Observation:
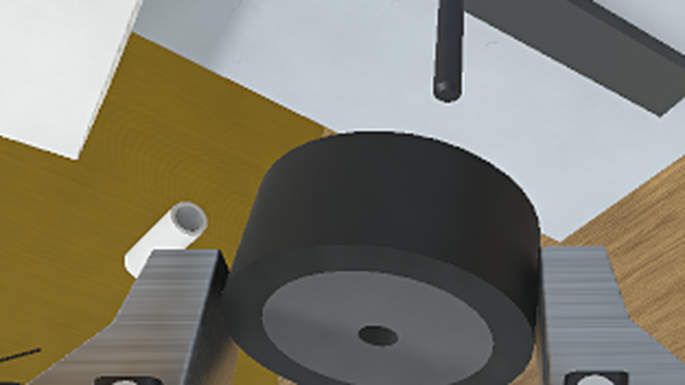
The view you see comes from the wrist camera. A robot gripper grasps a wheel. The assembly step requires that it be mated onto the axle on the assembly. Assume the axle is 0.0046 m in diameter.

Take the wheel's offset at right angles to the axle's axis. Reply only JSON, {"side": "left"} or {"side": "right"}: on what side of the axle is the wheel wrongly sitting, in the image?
{"side": "left"}

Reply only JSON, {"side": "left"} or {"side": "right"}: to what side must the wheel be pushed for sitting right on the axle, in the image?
{"side": "right"}

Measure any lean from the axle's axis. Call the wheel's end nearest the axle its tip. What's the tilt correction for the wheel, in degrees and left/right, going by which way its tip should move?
5° left

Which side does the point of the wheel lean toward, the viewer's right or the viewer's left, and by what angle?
The viewer's right, 5°

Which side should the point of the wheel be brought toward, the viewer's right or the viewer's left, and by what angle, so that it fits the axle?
The viewer's left, 5°

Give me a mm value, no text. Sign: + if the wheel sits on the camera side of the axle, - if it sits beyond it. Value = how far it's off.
1.5
